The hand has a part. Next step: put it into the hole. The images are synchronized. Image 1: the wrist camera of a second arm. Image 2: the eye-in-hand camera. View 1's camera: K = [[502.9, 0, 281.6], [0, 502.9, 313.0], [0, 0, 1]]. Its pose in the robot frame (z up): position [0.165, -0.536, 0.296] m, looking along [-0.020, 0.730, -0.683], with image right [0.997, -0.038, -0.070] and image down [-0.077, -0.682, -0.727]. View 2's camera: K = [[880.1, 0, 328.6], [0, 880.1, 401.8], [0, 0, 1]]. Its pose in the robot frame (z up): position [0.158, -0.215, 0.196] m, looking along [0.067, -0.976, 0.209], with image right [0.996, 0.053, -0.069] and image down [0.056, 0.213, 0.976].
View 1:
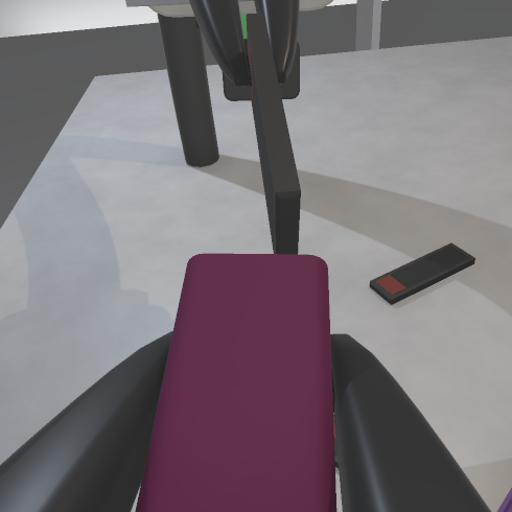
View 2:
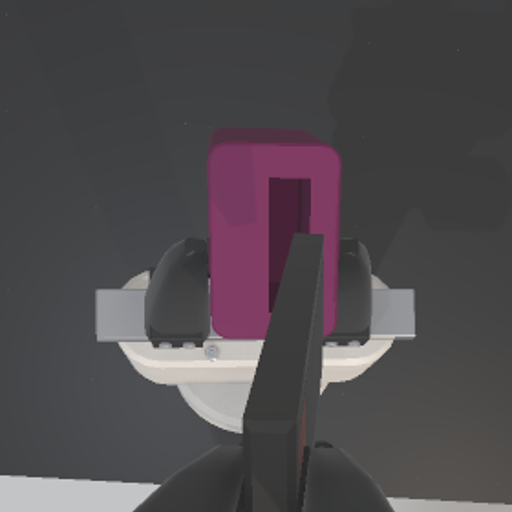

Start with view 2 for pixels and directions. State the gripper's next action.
Swing the part's back end 9° to the right and 4° toward the top of the picture, pivoting on its tip. Move the part 2.6 mm to the left and 7.4 mm toward the top of the picture. Then push it straight in.
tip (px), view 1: (287, 236)
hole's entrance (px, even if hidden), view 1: (275, 318)
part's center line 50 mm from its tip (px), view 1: (269, 128)
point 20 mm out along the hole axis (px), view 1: (278, 263)
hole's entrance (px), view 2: (289, 247)
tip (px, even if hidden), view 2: (309, 297)
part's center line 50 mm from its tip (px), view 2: (295, 381)
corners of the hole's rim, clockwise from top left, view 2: (269, 177), (311, 178), (308, 312), (268, 312)
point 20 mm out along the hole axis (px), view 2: (296, 262)
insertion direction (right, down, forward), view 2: [-0.12, -0.35, 0.93]
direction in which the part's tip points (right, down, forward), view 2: [0.03, -0.41, 0.91]
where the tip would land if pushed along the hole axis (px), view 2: (299, 275)
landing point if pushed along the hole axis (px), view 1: (285, 300)
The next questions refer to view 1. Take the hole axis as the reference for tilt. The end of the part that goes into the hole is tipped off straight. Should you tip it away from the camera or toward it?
toward
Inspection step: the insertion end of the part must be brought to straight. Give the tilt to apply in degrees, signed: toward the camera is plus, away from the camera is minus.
4°
